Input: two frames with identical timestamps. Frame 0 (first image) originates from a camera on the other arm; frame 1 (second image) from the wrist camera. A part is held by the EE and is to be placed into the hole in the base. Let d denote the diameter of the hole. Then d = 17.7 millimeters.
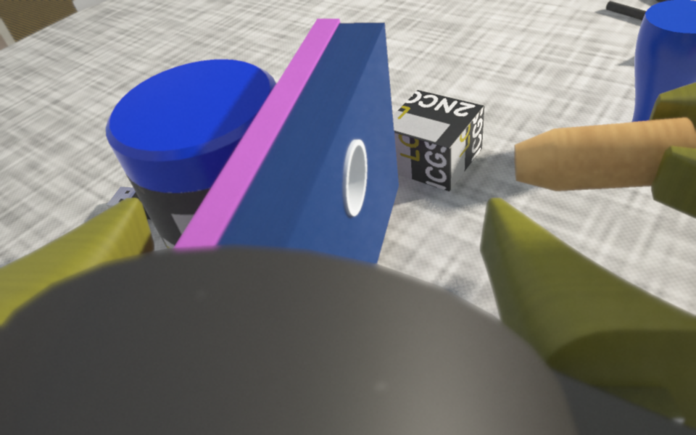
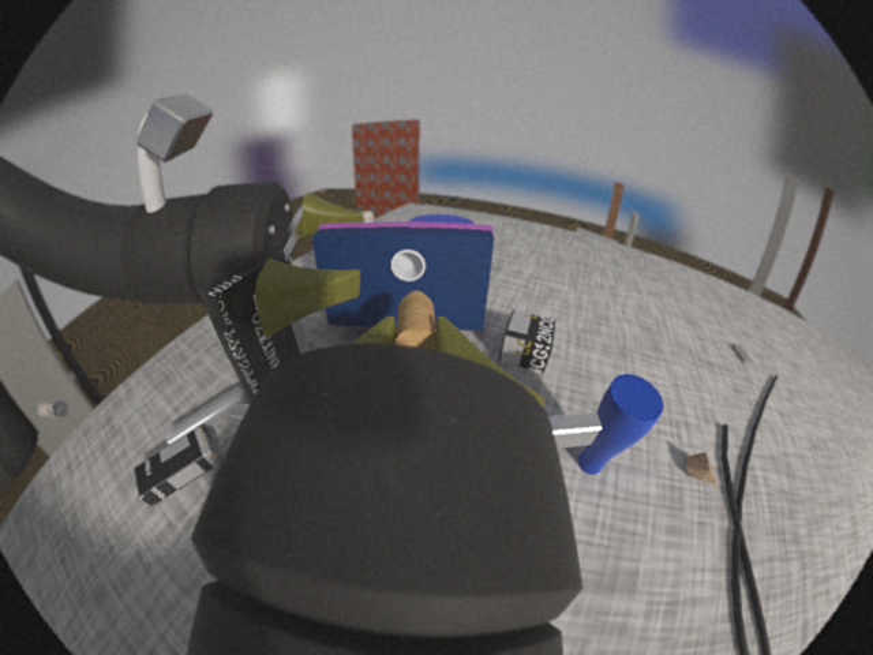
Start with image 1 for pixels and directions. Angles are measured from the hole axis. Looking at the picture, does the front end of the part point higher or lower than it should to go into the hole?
lower

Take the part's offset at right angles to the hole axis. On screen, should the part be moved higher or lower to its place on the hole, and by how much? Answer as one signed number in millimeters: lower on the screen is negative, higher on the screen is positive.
-7 mm

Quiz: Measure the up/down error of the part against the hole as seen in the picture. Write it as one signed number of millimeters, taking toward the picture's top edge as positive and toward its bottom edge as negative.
+7 mm

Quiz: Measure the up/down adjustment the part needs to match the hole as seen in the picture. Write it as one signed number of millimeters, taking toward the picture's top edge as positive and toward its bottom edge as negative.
-7 mm

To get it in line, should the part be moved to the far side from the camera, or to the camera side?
To the camera side, 6 mm.

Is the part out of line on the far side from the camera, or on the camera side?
On the far side from the camera, 6 mm.

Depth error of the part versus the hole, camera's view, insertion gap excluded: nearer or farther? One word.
farther
